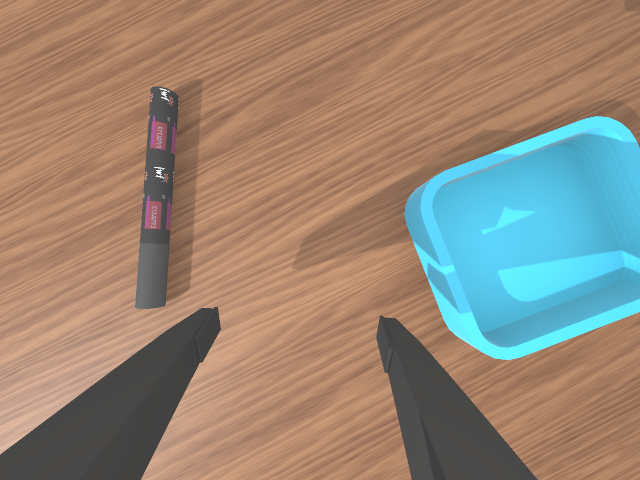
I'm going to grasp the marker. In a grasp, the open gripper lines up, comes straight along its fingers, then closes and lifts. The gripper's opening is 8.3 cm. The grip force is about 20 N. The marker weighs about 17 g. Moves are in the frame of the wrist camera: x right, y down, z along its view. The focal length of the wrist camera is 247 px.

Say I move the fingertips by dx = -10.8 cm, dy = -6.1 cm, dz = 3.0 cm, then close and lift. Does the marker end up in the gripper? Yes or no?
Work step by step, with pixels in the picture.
Open fingertips: (71, 209) and (199, 216)
Their height above the table: 1.0 cm
Way in: clear.
The fingers overlap it by 1.0 cm from their tips.
Width at the pads: 1.5 cm
Once gripped, the pads press on it about 10° from head-on.
Weight: about 17 g
Center of mass: (158, 198)
The pads can hold that.
Answer: Yes

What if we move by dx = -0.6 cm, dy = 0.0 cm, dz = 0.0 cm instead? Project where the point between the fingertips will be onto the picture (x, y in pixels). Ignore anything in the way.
(287, 322)
